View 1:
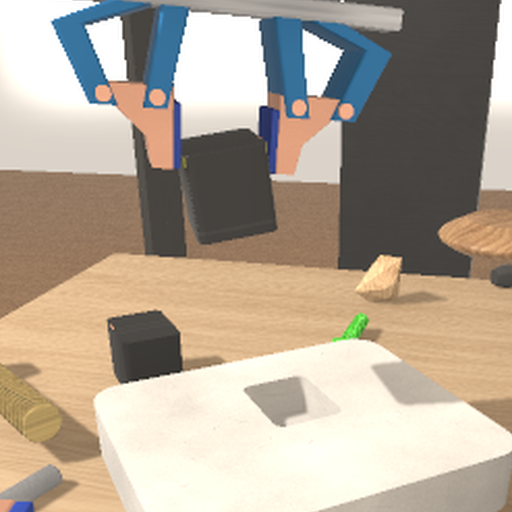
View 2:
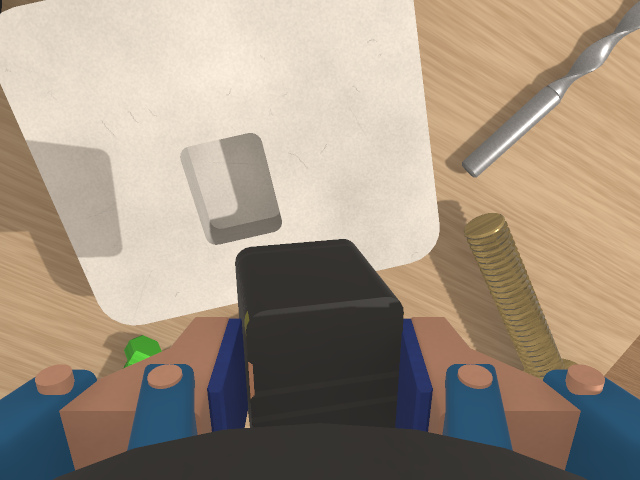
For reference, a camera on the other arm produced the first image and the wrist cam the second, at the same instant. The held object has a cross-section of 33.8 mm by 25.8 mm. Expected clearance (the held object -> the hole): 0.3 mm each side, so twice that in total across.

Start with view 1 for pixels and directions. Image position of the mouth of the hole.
x=291, y=399

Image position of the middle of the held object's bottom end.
x=231, y=224

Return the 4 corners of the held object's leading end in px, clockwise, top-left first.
x=187, y=219, x=258, y=205, x=279, y=230, x=200, y=246

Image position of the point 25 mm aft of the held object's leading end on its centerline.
x=218, y=147

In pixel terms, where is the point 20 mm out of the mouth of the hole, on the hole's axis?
x=290, y=350

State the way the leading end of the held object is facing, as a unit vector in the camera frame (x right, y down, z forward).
[0.13, 0.86, 0.50]

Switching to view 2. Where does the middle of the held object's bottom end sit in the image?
x=298, y=314

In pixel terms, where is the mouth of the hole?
x=232, y=191

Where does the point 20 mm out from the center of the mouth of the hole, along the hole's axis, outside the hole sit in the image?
x=228, y=210

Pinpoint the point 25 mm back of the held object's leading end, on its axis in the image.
x=324, y=385

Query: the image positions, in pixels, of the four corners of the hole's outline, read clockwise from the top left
x=177, y=149, x=259, y=130, x=284, y=229, x=208, y=247

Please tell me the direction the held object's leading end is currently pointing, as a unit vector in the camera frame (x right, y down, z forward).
[-0.22, -0.35, 0.91]

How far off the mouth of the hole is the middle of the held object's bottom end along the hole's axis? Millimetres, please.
63.8 mm

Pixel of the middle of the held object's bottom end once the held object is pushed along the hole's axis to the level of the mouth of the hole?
x=287, y=216

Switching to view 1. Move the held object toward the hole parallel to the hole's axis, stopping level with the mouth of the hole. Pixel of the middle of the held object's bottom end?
x=239, y=393

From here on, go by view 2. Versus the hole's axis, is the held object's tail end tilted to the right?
yes

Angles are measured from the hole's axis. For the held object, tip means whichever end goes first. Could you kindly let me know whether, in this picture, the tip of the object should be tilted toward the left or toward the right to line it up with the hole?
The tip should be tilted toward the right.

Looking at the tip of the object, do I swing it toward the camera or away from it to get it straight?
Toward

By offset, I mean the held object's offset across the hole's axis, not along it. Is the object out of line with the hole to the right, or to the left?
right

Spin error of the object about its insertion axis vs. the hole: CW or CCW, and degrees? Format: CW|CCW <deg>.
CW 12

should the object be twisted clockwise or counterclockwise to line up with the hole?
counterclockwise

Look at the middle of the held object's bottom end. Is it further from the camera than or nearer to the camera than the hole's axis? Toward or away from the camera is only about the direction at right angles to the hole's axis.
further

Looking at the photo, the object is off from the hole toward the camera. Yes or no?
No

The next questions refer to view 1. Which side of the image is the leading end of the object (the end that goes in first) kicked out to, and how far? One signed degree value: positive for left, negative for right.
-7°

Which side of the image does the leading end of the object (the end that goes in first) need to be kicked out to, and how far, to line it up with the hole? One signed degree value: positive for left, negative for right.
7°
